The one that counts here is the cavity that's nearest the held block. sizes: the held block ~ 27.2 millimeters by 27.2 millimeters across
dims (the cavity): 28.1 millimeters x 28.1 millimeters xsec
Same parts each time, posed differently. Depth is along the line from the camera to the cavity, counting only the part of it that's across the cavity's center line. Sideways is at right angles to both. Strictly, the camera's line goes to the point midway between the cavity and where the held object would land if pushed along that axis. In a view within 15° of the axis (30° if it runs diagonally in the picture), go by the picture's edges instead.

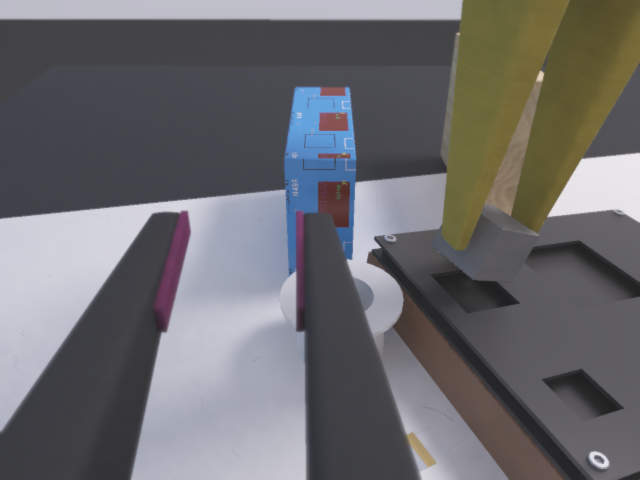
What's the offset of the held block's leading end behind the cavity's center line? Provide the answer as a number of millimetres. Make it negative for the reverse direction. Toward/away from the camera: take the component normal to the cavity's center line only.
4.6
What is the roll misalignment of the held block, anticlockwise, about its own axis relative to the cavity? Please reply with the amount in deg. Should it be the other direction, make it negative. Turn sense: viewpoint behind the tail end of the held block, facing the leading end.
7
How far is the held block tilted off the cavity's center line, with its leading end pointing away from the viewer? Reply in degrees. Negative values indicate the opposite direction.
-13
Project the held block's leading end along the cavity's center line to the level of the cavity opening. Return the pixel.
[465, 280]
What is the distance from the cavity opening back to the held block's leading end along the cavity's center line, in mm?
8.5 mm

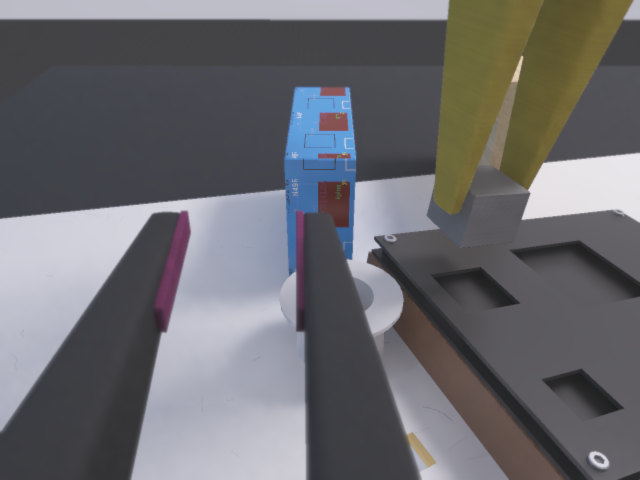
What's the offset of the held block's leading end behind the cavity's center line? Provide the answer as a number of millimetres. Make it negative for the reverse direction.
10.0
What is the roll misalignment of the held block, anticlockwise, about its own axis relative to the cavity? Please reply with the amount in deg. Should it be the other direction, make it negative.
-2
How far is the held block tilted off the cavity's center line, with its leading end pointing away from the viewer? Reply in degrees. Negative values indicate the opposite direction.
0
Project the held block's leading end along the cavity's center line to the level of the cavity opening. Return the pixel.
[456, 270]
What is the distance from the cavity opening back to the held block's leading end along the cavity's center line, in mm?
21.8 mm

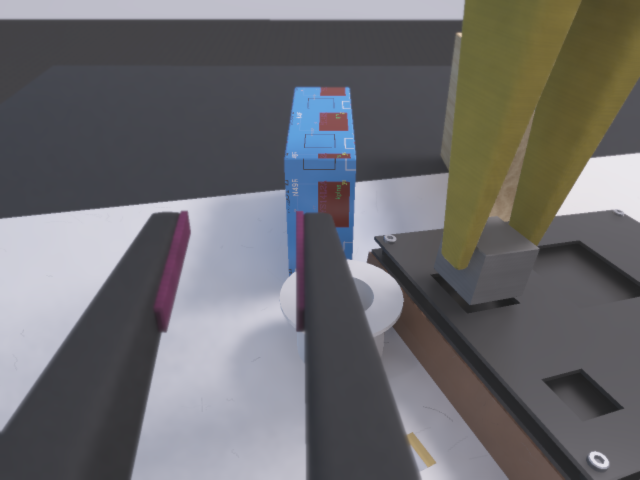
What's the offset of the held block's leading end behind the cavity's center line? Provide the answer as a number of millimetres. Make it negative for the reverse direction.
0.0
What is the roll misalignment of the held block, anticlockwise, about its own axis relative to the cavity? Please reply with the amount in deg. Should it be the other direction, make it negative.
0
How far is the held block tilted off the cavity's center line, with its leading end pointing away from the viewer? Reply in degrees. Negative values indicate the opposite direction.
0
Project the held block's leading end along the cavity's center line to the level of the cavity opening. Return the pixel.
[474, 288]
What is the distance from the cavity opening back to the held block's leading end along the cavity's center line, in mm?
3.4 mm

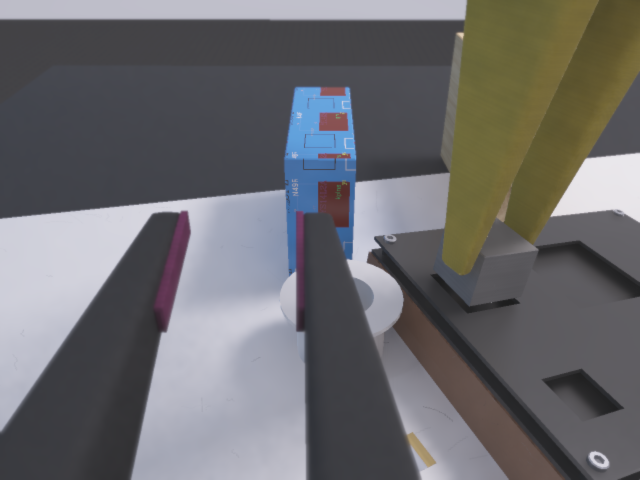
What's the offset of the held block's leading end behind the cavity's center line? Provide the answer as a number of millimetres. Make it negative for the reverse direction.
0.3
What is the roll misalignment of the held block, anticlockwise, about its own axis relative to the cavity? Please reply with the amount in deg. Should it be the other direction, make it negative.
0
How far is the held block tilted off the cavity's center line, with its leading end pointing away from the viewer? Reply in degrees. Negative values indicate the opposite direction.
0
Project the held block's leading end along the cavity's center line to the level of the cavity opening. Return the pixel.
[474, 288]
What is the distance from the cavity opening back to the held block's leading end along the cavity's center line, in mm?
2.5 mm
